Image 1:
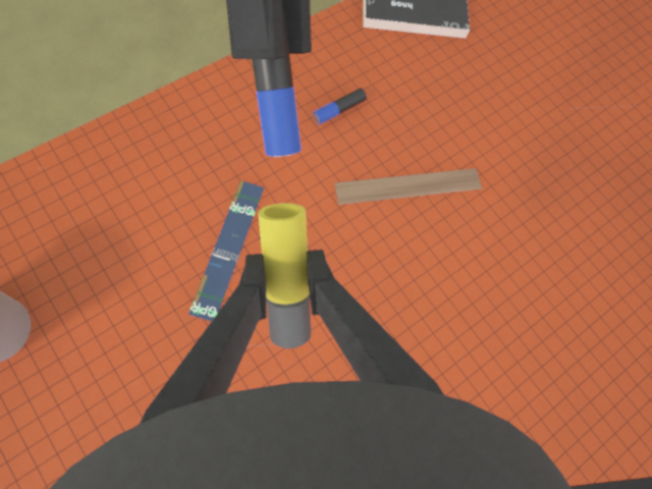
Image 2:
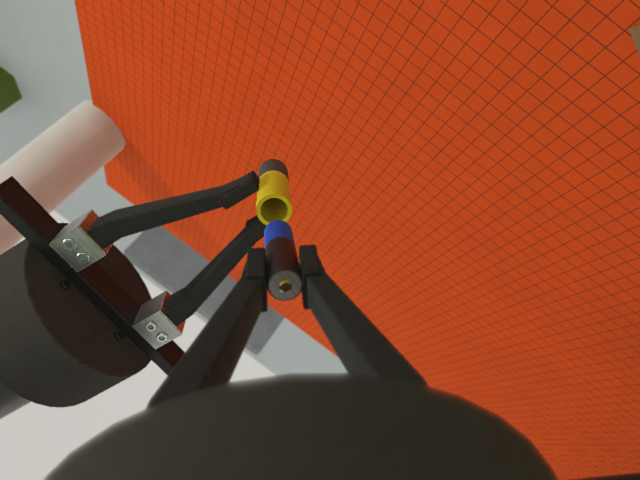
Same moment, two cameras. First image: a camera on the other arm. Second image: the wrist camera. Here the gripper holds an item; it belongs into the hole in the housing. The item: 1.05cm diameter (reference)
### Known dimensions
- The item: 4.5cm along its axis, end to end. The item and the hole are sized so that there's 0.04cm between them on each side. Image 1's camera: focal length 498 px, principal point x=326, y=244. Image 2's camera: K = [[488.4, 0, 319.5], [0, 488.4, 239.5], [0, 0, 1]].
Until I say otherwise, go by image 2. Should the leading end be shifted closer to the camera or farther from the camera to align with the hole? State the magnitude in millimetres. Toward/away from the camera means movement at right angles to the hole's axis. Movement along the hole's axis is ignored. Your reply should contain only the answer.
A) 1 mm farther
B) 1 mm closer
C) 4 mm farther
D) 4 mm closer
B
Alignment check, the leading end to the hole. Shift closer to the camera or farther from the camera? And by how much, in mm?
closer, 1 mm
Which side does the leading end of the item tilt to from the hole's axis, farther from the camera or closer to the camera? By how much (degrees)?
farther, 6°
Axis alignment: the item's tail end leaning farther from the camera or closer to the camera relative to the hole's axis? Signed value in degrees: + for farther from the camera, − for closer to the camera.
-6
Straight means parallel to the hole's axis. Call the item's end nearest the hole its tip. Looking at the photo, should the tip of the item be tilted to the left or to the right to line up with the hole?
To the right.
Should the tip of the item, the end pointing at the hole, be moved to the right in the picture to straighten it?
Yes
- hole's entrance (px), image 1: x=282, y=211
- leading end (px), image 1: x=283, y=153
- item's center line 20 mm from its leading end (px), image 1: x=273, y=81
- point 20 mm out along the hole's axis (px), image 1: x=277, y=147
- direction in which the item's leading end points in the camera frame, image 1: [0.10, 0.93, 0.36]
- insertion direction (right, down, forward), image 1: [0.03, 0.90, 0.43]
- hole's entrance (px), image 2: x=274, y=210
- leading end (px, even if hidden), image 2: x=278, y=232
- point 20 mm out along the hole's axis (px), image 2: x=274, y=232
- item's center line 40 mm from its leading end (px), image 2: x=284, y=279
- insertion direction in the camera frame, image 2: [-0.09, -0.45, 0.89]
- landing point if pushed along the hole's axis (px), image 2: x=277, y=213
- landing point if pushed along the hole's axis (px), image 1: x=287, y=210
